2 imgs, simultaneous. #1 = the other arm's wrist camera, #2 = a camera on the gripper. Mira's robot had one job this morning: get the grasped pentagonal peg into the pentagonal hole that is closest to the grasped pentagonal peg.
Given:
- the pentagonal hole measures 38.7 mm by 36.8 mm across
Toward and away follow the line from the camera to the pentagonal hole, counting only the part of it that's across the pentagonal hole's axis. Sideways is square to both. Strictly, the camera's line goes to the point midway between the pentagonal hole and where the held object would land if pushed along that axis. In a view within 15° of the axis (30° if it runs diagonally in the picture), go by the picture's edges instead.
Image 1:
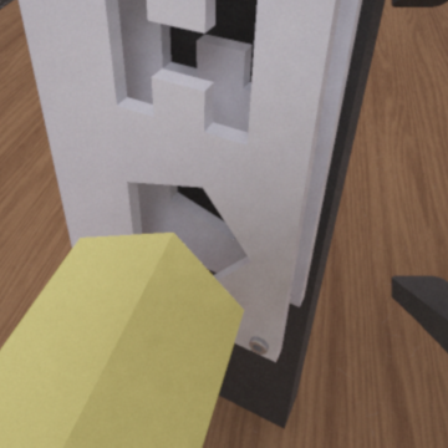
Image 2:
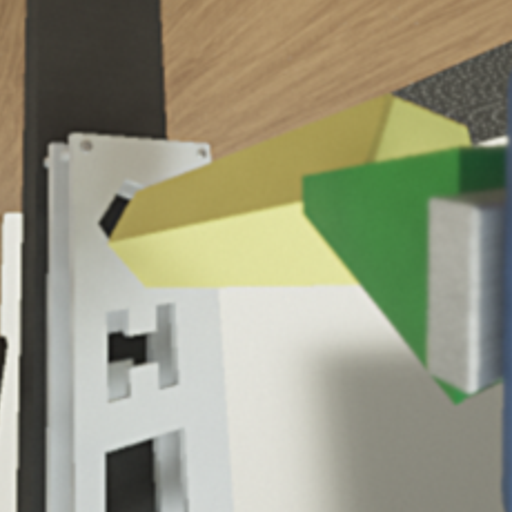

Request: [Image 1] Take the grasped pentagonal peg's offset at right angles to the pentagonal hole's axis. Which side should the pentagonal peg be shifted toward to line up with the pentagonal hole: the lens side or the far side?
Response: the far side

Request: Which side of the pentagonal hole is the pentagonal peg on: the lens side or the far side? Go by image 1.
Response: the lens side

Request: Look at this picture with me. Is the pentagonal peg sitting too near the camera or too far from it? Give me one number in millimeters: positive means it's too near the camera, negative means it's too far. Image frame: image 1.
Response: +10.2 mm

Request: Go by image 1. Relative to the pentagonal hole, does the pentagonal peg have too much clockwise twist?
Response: No.

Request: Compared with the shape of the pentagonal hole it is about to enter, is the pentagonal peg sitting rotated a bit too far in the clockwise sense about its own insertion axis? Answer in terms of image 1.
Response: No

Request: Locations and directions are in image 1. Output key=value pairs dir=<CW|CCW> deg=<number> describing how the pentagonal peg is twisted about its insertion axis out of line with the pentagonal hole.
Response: dir=CCW deg=4

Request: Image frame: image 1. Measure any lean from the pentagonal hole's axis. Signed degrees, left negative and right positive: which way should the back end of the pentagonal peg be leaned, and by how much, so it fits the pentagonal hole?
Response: -8°

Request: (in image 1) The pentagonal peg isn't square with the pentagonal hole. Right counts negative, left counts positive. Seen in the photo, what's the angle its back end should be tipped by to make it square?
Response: 8°

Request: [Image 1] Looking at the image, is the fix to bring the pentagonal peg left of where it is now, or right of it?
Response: The fix is to bring it left.
